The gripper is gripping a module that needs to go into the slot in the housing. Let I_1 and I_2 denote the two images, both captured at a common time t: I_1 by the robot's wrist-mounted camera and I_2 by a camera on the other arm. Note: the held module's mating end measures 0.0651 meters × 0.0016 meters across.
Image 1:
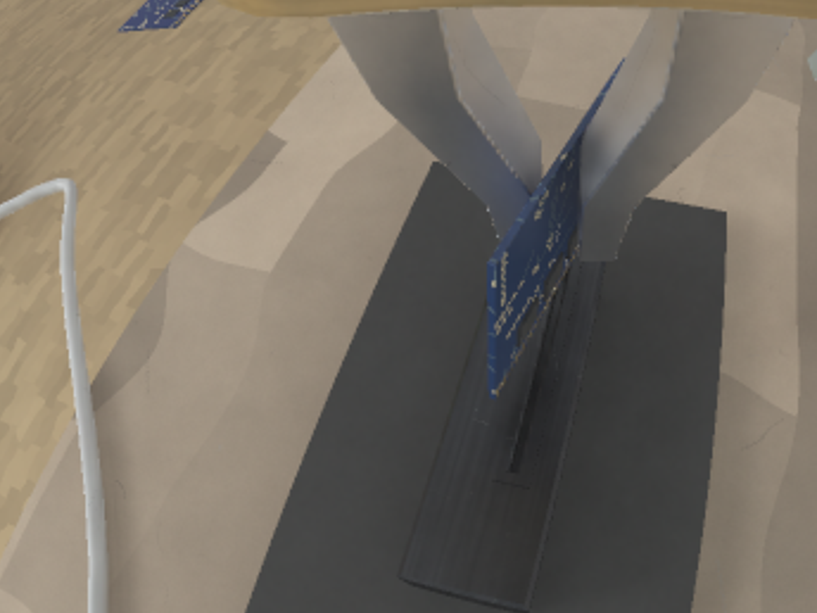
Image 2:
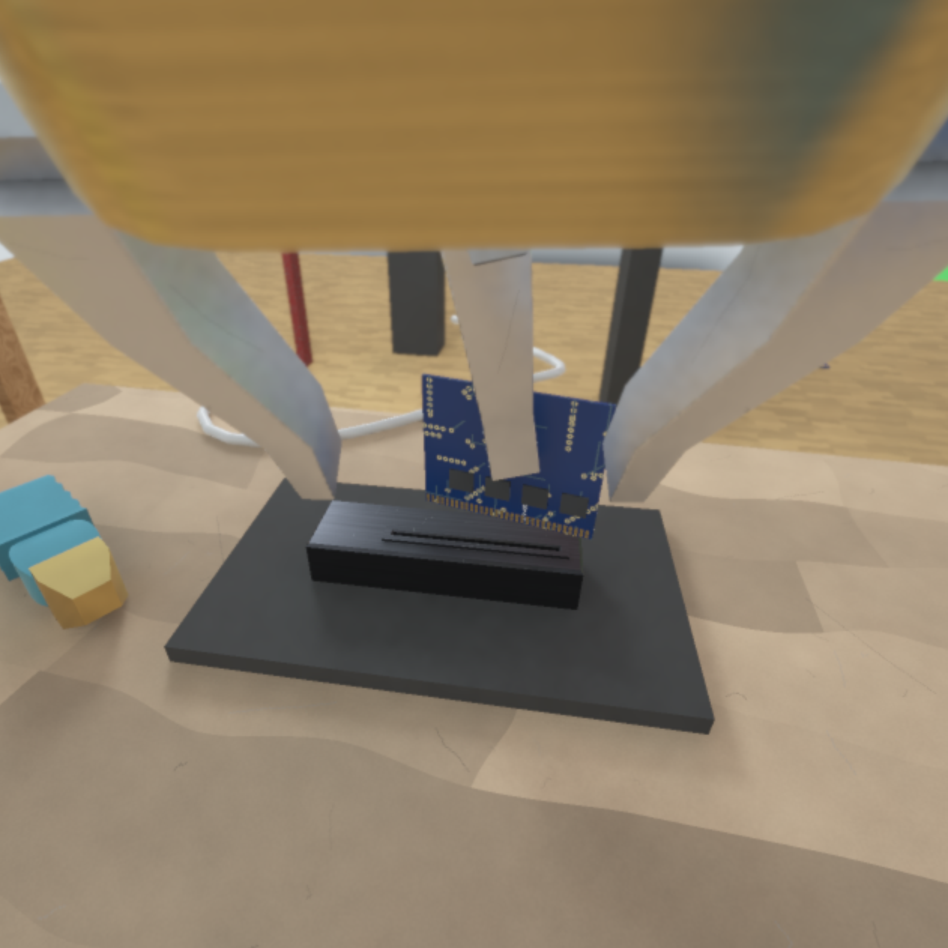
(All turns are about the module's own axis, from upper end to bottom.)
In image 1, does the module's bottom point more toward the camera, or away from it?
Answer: away
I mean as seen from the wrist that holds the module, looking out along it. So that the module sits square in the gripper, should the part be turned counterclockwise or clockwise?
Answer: counterclockwise
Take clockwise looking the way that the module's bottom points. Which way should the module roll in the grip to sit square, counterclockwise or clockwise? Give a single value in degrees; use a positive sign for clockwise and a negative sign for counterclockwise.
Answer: -24
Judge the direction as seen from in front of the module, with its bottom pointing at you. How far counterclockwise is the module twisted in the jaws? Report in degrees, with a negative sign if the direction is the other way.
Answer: 24
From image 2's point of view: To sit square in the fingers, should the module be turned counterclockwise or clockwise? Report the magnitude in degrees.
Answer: counterclockwise, 24 degrees
